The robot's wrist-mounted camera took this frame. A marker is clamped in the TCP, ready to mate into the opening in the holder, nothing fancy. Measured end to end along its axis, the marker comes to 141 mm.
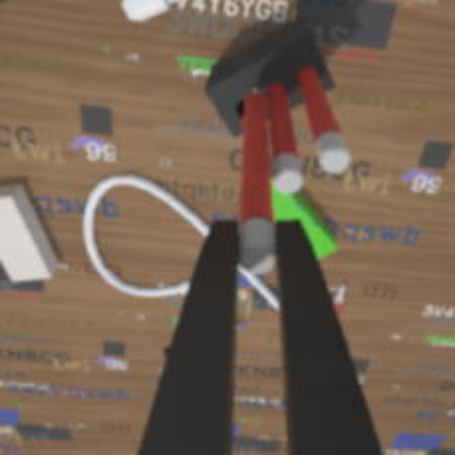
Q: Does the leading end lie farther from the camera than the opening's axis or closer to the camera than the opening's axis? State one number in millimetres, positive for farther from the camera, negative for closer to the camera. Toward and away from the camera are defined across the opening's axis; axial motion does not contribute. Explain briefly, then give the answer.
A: Leading end at (255, 91), opening at (247, 109)
Gap along the axis ≈ 1.7 mm
Pushed straight in, it lands at (255, 90)
Its miss has a component of 19.1 px closer to the camera
Scale that way ≈ 1.65 px/mm
Offset = 19.1 / 1.65 = 11.6 mm
So: -11.6

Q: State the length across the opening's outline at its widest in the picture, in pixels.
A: 21

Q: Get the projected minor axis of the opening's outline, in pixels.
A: 20

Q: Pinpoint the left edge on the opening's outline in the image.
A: (236, 109)

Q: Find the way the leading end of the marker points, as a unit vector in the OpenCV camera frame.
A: [-0.01, -0.51, 0.86]

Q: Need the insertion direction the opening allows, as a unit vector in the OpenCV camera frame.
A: [-0.01, -0.51, 0.86]

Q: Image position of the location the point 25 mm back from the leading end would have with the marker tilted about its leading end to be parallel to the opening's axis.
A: (255, 107)

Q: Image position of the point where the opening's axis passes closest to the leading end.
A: (247, 110)
